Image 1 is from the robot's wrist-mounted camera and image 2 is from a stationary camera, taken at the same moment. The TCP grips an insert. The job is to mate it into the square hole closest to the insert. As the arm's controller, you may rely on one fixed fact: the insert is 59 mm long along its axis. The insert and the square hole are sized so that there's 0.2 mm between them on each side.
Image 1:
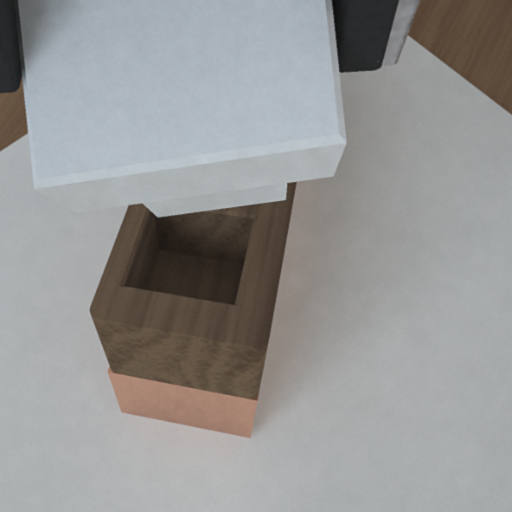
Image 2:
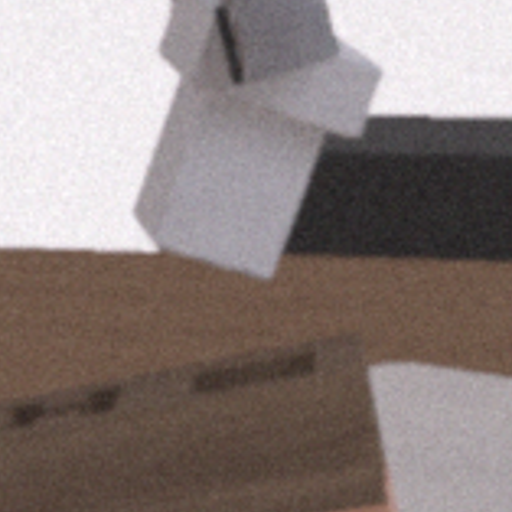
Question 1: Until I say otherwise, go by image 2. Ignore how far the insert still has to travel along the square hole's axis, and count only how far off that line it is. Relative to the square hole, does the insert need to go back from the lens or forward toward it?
Forward toward the lens, 5.9 mm.
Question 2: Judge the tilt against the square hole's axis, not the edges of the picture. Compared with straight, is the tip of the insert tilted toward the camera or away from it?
The tip is tilted 4° away from the camera.
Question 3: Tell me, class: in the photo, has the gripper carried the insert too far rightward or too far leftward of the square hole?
It has carried it too far leftward.
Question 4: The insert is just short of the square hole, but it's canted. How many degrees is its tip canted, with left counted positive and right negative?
+31°
